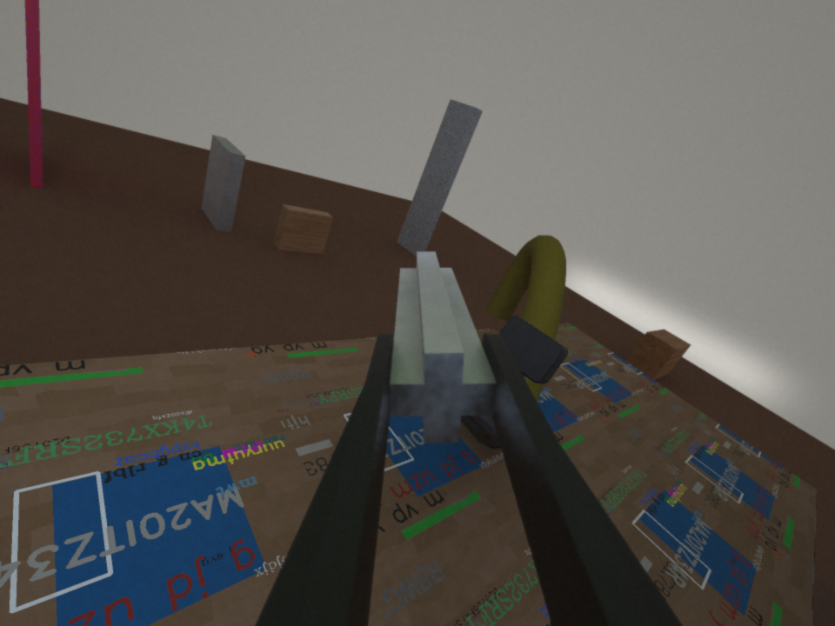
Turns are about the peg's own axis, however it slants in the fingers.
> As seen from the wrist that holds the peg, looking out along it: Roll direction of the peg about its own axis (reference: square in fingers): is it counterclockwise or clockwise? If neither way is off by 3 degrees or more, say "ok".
ok
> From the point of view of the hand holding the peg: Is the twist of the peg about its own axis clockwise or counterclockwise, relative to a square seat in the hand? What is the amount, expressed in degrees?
0 degrees
